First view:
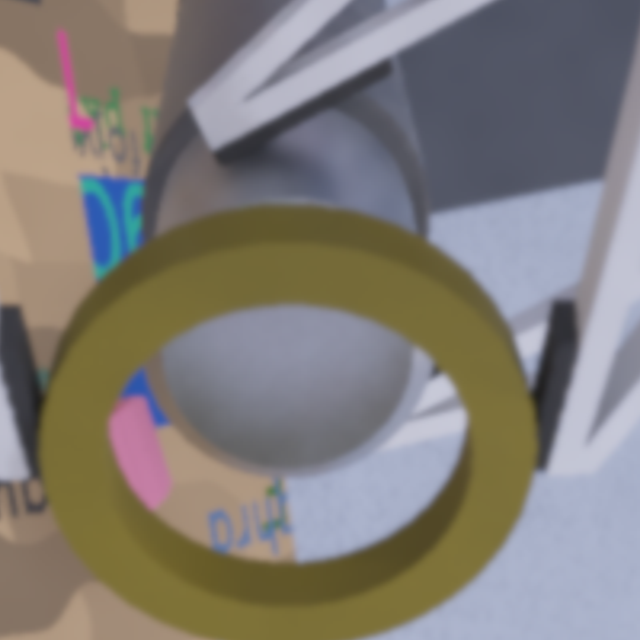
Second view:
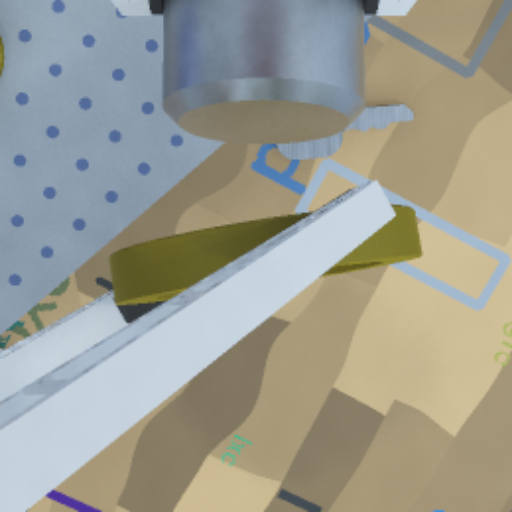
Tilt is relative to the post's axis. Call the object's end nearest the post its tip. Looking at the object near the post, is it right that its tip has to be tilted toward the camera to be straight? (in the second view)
No
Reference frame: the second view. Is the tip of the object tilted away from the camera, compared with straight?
No
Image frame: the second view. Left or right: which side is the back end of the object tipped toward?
Right
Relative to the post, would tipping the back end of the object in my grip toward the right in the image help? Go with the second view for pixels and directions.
No
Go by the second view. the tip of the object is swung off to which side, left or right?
left
